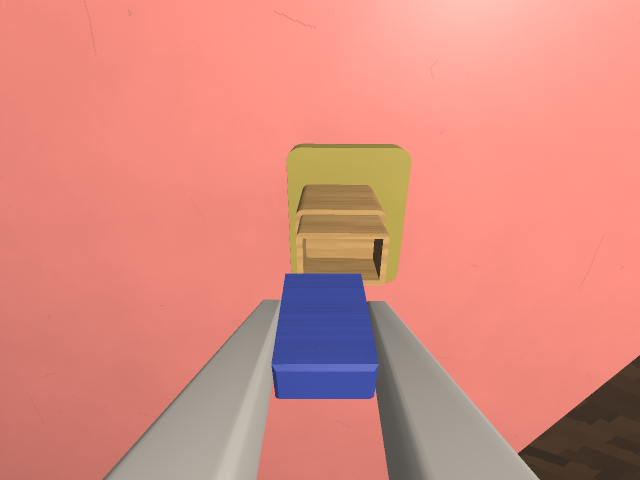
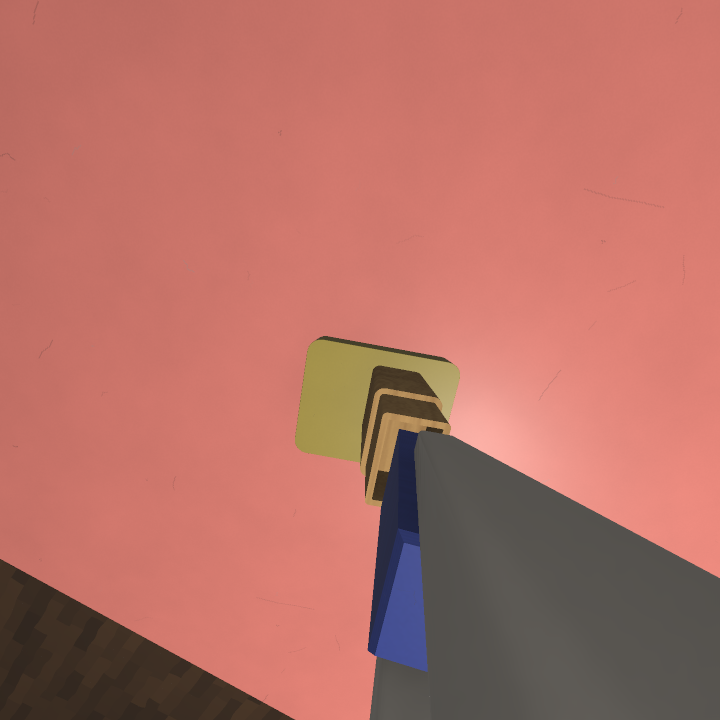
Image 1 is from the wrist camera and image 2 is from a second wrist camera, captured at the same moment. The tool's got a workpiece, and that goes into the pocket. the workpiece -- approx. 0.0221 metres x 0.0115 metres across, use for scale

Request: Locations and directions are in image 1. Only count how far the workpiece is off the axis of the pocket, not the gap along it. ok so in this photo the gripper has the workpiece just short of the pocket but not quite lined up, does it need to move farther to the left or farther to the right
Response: farther to the right

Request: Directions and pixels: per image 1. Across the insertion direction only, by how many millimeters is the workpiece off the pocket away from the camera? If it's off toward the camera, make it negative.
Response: +1.3 mm

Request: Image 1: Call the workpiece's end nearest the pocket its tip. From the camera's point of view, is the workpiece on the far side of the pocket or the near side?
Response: The far side

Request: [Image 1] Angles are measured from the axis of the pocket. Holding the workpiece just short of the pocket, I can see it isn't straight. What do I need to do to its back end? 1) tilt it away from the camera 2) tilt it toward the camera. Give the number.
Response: 2

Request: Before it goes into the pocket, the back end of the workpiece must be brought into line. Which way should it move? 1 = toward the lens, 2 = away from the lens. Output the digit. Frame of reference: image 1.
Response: 1
